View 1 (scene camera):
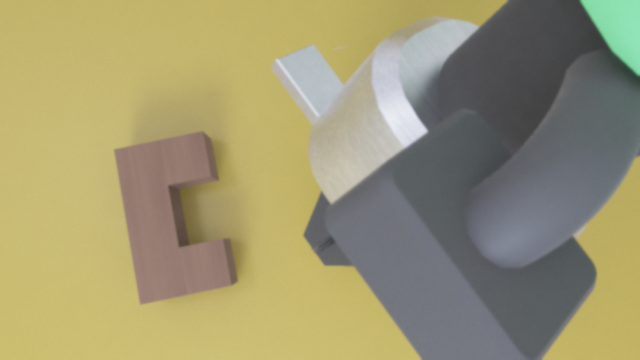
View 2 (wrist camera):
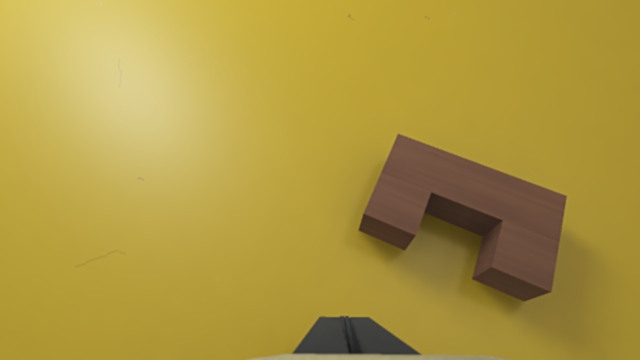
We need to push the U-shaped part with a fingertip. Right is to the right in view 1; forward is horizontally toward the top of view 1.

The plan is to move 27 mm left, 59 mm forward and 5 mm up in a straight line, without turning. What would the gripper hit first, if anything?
Nothing
